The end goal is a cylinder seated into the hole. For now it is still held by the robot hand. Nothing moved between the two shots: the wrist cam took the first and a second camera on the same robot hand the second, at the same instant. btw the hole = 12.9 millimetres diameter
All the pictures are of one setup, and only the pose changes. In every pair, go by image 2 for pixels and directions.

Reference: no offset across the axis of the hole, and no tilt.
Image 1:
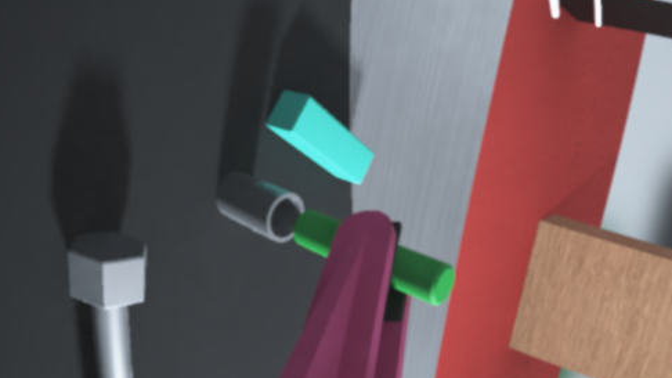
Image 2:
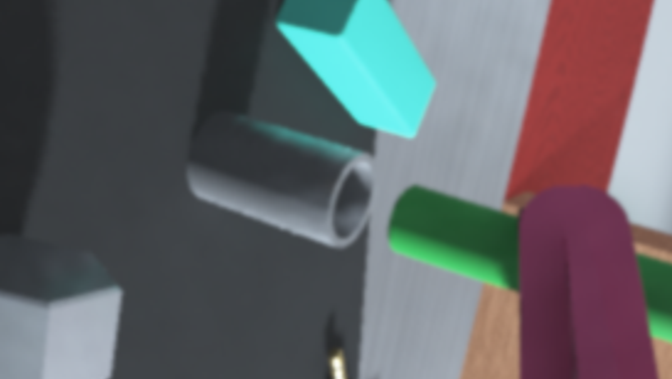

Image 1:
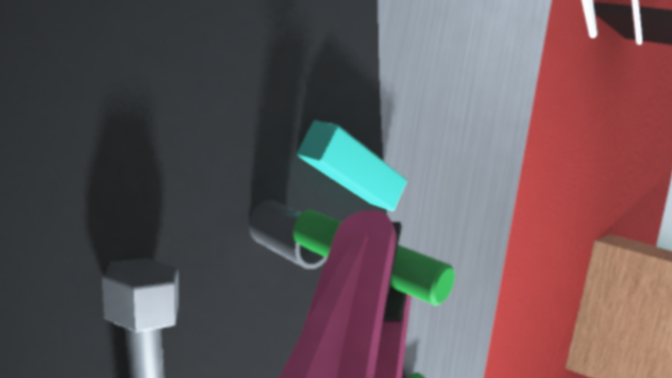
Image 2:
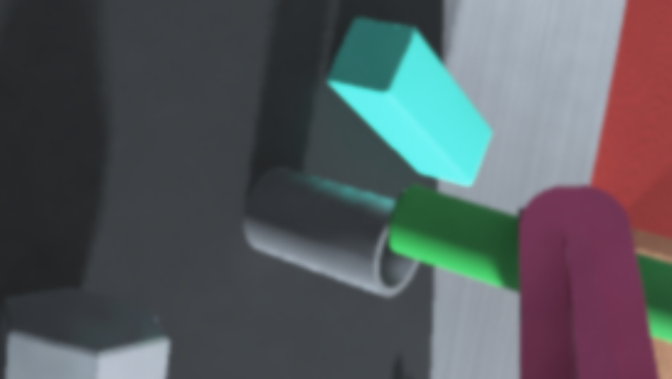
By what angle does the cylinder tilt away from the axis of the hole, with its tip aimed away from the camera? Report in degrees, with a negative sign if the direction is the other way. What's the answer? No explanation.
-7
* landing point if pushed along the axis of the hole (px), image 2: (384, 211)
